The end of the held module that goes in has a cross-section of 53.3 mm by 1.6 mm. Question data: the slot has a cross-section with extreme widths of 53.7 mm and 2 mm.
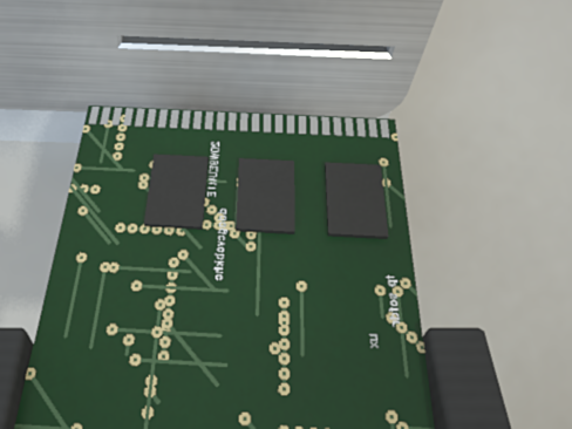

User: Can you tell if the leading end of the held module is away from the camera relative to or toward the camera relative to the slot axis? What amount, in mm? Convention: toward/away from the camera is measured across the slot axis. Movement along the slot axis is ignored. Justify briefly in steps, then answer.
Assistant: Leading end at (240, 113), slot at (256, 47)
Gap along the axis ≈ 19.7 mm
Pushed straight in, it lands at (238, 37)
Its miss has a component of 10.6 px toward the camera
Scale that way ≈ 3.68 px/mm
Offset = 10.6 / 3.68 = 2.9 mm
Answer: toward, 2.9 mm

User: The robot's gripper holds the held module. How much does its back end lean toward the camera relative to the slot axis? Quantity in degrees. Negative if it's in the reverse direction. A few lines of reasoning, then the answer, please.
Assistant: If it were straight, the held module would be seen about 50° from end-on
It's seen about 56° from end-on
Its back end leans 56 - 50 = 6° away from the camera, so its leading end points toward the camera
Answer: -6

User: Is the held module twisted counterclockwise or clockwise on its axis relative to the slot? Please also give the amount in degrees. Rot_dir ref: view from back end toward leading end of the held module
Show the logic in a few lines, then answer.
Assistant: Across its leading end, its midline runs from (93, 107) to (390, 120)
Matched to the slot, that would run from (92, 102) to (388, 125)
So it's rolled about 3° counterclockwise
Answer: counterclockwise, 3°

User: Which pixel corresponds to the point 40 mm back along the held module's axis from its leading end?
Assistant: (228, 355)

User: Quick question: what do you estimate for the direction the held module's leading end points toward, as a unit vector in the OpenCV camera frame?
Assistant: [0.06, -0.79, 0.61]

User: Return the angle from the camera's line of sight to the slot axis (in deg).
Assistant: 44°

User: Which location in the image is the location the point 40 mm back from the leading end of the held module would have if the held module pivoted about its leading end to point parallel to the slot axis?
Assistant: (245, 345)
